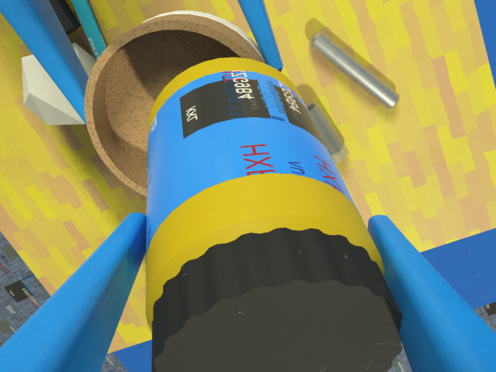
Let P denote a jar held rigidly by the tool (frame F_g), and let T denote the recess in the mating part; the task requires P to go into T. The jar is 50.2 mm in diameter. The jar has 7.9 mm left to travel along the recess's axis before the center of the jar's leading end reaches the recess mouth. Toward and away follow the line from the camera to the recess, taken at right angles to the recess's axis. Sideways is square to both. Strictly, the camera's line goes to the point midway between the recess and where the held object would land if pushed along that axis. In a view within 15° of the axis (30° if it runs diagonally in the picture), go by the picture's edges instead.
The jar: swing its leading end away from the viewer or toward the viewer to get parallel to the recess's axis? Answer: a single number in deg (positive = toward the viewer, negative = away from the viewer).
-6
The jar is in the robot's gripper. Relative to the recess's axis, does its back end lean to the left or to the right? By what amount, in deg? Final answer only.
Right, 16°
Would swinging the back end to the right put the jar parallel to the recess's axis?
No
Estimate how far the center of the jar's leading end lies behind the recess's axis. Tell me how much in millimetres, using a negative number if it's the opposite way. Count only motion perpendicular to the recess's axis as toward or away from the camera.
-7.2
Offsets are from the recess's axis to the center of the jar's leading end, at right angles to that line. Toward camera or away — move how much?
7.2 mm away from the camera.
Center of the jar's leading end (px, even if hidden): (228, 130)
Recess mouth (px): (180, 121)
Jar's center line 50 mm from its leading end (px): (254, 240)
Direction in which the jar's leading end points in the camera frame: [-0.17, -0.63, 0.76]
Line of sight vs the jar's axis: 32°
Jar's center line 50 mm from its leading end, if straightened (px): (207, 206)
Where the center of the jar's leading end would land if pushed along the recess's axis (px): (231, 121)
